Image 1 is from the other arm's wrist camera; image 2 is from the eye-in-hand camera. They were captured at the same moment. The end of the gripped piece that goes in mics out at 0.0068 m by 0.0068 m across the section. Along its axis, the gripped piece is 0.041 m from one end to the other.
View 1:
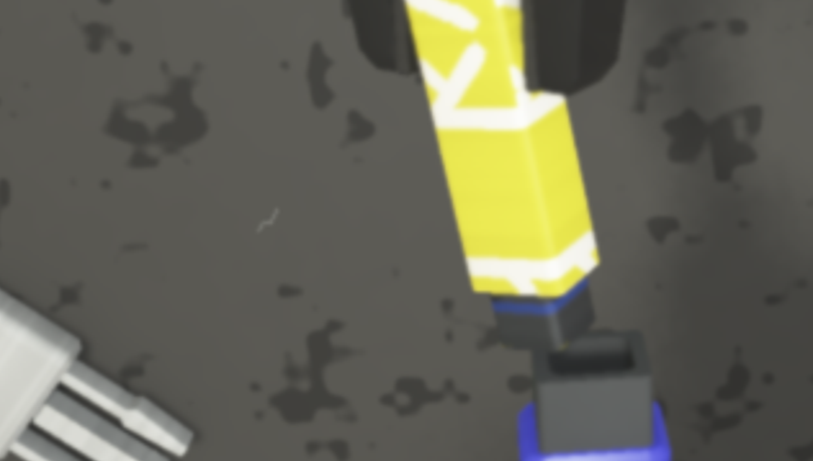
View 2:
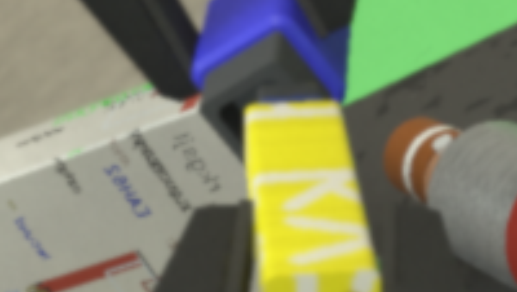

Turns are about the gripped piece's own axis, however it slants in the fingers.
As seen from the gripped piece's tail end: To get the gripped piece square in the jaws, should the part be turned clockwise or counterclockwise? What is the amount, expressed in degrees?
0°

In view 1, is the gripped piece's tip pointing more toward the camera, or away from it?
away
